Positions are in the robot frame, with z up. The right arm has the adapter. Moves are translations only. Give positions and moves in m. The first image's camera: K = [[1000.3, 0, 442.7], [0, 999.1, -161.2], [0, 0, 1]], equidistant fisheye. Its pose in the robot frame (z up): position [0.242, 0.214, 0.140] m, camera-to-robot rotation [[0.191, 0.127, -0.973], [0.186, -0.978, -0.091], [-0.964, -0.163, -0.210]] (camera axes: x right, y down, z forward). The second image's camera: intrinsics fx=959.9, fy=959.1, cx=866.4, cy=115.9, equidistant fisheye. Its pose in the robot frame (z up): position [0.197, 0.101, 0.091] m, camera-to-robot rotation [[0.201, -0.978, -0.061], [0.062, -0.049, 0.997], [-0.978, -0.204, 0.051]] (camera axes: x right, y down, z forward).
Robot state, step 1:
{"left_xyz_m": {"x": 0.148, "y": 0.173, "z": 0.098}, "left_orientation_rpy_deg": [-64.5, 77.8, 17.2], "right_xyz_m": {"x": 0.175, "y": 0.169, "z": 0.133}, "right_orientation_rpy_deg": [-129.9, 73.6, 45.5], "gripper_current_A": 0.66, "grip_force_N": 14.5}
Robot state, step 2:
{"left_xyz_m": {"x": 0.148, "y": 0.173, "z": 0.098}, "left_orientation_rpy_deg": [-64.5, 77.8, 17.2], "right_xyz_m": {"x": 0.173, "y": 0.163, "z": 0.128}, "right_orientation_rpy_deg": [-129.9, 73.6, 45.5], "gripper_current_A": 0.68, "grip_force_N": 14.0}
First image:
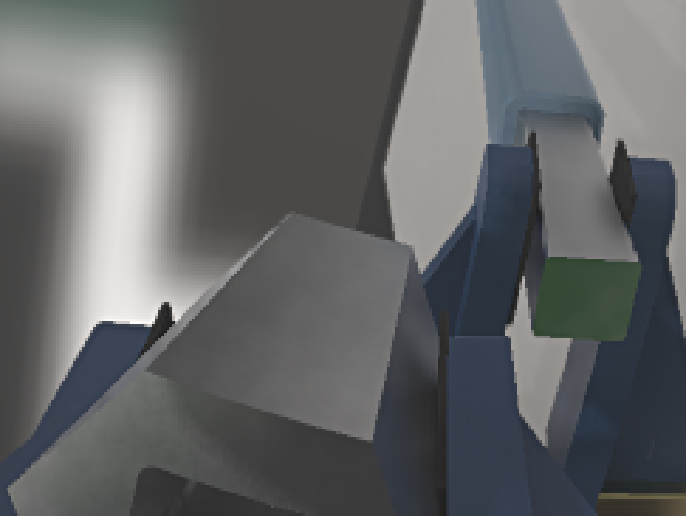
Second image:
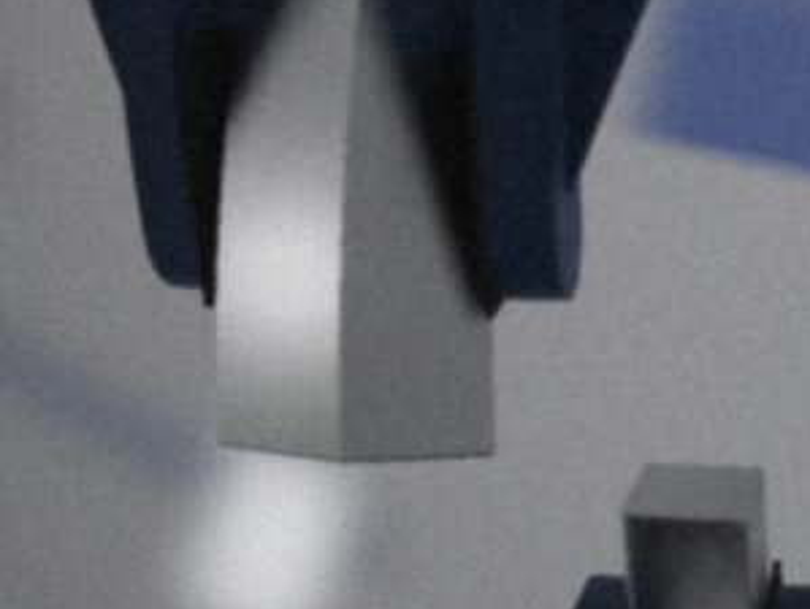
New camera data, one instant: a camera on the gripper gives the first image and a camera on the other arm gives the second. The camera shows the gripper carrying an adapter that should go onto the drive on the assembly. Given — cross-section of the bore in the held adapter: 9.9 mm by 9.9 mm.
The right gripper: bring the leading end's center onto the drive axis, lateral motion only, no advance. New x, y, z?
{"x": 0.178, "y": 0.169, "z": 0.104}

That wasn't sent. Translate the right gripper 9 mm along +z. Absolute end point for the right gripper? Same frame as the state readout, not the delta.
{"x": 0.173, "y": 0.163, "z": 0.137}

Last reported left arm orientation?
[-64.5, 77.8, 17.2]
